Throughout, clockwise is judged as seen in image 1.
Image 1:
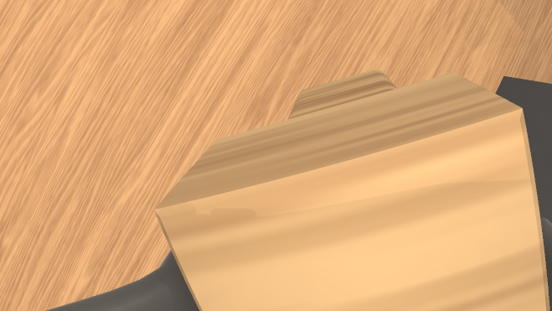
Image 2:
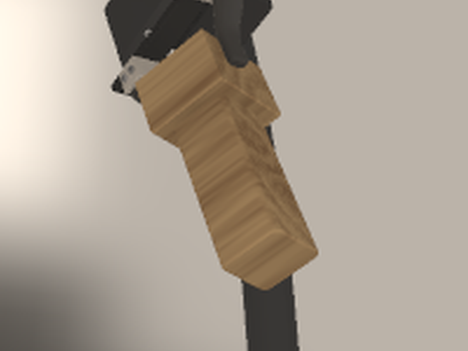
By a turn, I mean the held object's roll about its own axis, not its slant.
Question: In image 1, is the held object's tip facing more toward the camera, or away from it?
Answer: Away
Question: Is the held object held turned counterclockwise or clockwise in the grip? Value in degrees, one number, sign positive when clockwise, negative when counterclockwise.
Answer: -16
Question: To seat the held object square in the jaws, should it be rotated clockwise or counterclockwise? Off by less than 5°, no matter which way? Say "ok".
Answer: Clockwise
